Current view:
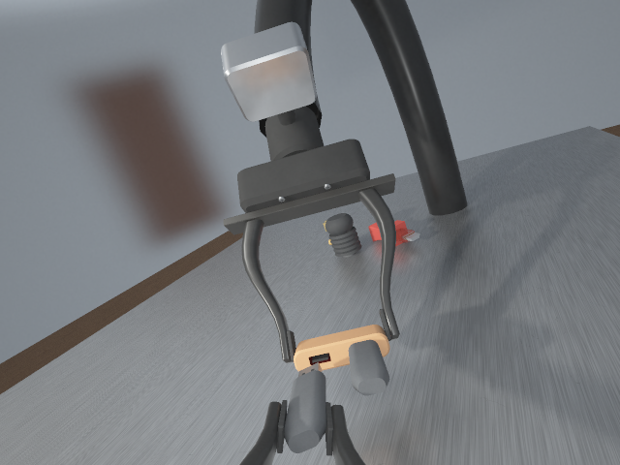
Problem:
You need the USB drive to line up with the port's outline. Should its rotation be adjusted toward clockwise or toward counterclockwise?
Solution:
It should be adjusted toward clockwise.
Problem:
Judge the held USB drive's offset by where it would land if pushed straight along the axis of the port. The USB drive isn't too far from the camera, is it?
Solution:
Yes, it is.
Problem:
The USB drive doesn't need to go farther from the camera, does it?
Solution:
No, it doesn't.
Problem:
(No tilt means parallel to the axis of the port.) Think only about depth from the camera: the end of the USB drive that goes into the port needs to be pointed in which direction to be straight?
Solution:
Away from the camera
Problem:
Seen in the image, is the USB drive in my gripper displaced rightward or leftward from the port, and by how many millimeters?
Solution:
Leftward, 4.4 mm
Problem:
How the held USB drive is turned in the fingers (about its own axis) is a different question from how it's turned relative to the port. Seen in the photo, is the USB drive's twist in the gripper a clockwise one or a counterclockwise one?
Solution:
It's a counterclockwise twist.
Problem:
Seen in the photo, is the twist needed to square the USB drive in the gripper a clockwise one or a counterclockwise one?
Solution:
It's a clockwise twist.
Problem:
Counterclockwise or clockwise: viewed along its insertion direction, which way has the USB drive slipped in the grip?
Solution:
It has slipped counterclockwise in the grip.
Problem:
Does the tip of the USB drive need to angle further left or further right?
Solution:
Further right
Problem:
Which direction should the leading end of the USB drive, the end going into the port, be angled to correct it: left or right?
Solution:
right
